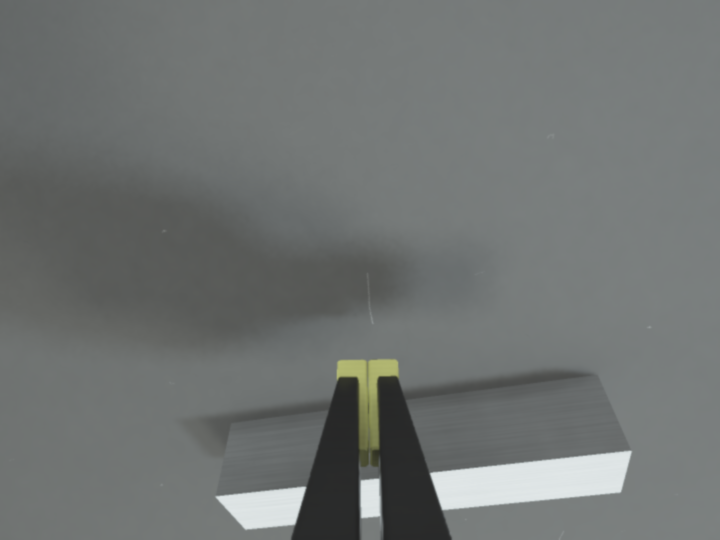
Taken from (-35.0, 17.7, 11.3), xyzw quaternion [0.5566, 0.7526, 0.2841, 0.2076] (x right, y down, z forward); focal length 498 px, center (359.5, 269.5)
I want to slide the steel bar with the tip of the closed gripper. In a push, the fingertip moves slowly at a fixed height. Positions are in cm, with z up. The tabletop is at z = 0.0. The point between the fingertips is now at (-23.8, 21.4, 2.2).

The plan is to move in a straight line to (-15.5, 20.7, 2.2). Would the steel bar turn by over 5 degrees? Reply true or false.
true

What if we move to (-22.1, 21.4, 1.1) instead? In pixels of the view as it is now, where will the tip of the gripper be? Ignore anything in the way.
(352, 370)

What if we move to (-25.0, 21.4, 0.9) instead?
(379, 308)
